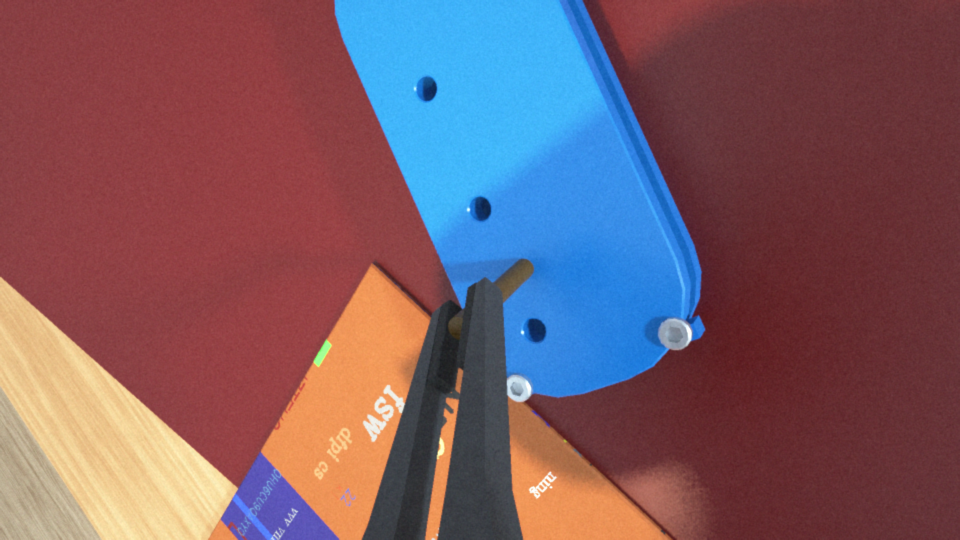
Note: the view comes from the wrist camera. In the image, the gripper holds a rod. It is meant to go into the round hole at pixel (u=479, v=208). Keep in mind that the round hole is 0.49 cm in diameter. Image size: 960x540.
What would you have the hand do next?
Swing the rod's back end 10 degrees toward the top of the picture, pivoting on its tip. Move the rod 13.9 mm toward the top of the picture and 6.0 mm away from the viewer. Then slide it straight in.

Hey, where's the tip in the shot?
(524, 268)

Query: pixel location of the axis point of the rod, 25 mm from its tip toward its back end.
(471, 317)

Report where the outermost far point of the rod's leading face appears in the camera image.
(515, 270)

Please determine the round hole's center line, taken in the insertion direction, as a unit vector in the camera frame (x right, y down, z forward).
[0.45, -0.17, 0.88]

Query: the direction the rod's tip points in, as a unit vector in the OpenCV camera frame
[0.40, -0.33, 0.85]

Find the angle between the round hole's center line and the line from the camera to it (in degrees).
28 degrees

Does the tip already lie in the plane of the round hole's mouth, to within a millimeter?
yes

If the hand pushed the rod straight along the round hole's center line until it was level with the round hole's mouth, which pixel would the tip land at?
(525, 267)
